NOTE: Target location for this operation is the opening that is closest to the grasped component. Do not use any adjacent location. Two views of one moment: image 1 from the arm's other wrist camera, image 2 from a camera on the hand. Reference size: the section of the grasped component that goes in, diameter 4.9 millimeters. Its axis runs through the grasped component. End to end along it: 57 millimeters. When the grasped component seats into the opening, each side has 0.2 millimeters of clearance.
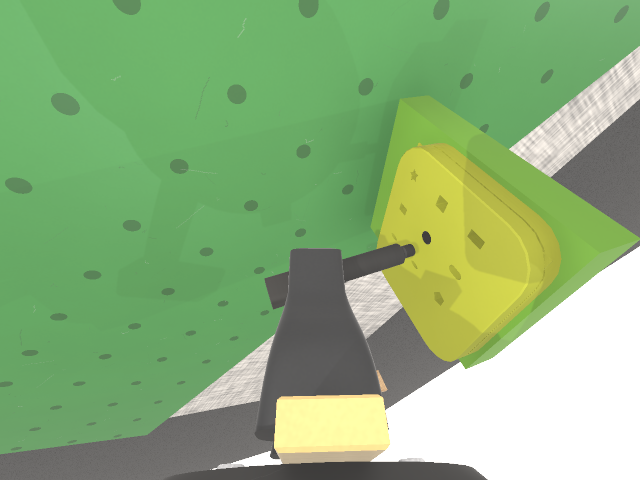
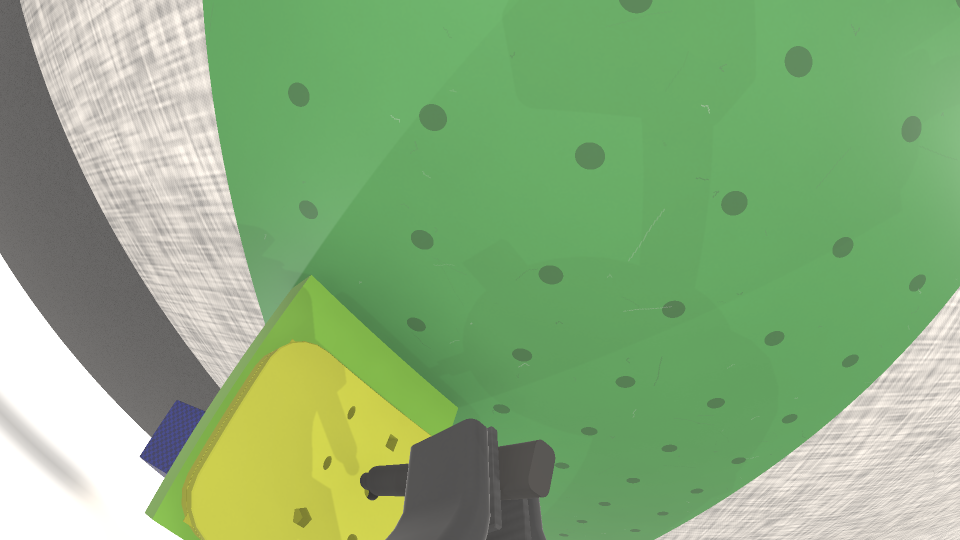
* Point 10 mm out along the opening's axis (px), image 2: [393, 491]
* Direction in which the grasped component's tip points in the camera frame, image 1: [0.93, -0.26, 0.25]
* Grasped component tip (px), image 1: [411, 249]

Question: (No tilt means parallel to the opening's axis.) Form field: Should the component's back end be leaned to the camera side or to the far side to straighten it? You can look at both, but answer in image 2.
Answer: The back end should be leaned 2° to the far side.

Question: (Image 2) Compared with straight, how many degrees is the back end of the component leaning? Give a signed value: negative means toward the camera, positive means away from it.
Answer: -2°
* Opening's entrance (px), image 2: [372, 491]
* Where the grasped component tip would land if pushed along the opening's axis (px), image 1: [421, 246]
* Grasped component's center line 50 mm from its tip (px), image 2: [513, 471]

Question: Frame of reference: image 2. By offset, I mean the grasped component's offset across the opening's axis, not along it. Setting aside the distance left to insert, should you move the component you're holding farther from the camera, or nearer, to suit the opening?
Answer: Farther
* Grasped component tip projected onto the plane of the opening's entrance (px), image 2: [357, 481]
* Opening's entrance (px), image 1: [426, 237]
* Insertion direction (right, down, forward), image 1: [0.94, -0.23, 0.26]
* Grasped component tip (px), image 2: [367, 481]
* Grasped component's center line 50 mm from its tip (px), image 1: [287, 287]
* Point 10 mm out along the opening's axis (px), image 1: [403, 243]
